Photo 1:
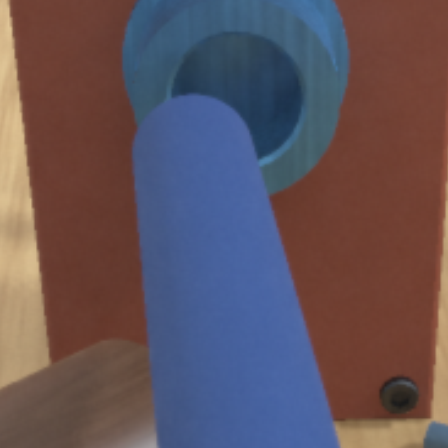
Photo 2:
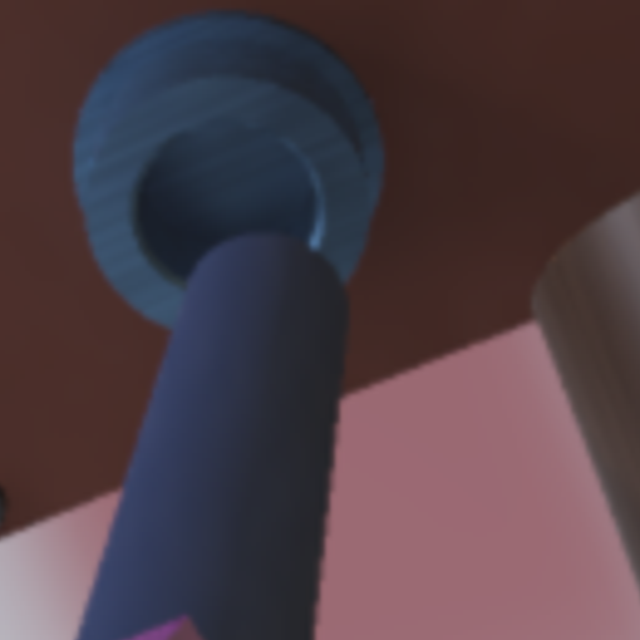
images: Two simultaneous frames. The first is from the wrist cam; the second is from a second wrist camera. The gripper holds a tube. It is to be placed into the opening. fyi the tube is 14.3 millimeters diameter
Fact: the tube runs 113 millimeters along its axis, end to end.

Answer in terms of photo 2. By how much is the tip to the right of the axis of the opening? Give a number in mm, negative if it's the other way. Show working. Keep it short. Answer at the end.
Tip at (266, 311), opening at (227, 211)
Gap along the axis ≈ 13.3 mm
Pushed straight in, it lands at (264, 254)
Its miss has a component of 36.9 px to the right
Scale that way ≈ 10.98 px/mm
Offset = 36.9 / 10.98 = 3.4 mm
So: 3.4

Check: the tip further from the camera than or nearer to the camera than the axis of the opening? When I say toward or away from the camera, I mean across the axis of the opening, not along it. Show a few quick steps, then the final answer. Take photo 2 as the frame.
Photo 2: tip at (266, 311), opening at (227, 211)
Photo 1: tip at (193, 155), opening at (236, 102)
Let g be the gap along the axis, d the offset away from photo 2's camera, and s the offset to the right in photo 2
s ≈ 3.4 mm
In photo 2 it looks 8.5 mm out along the axis: 0.35 g + 0.94 d - 0.02 s = 8.5
In photo 1 it looks 5.9 mm out along the axis: 0.35 g - 0.39 d + 0.85 s = 5.9
Solving: g = 13.3 mm, d = 4.2 mm
So: further

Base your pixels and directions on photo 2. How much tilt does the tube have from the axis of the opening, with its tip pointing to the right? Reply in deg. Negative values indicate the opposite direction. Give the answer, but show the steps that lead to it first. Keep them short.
Tip at (266, 311)
50 mm back along its center line: (210, 576)
If it were straight, that would be at (274, 612)
The difference has a component of 63.7 px to the left
At about 15.33 px/mm, that's 63.7 / 15.33 = 4.2 mm
Its rear end leans asin(4.2 / 50) = 5° that way, so its tip points to the right
So: 5

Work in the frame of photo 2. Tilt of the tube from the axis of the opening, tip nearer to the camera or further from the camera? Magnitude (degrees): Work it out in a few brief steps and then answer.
If it were straight, the tube would be seen about 23° from end-on
It's seen about 21° from end-on
Its rear end leans 23 - 21 = 2° nearer to the camera, so its tip points further from the camera
So: further, 2 degrees

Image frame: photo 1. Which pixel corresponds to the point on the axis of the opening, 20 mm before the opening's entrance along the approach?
(238, 166)

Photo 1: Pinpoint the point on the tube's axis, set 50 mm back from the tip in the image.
(228, 342)

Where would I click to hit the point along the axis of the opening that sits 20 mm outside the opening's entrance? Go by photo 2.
(226, 296)

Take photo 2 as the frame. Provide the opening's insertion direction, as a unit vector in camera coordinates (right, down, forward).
[0.04, -0.61, 0.79]

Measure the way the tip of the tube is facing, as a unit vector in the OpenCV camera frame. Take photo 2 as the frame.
[0.12, -0.57, 0.82]

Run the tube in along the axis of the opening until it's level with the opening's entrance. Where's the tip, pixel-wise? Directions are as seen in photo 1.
(195, 113)
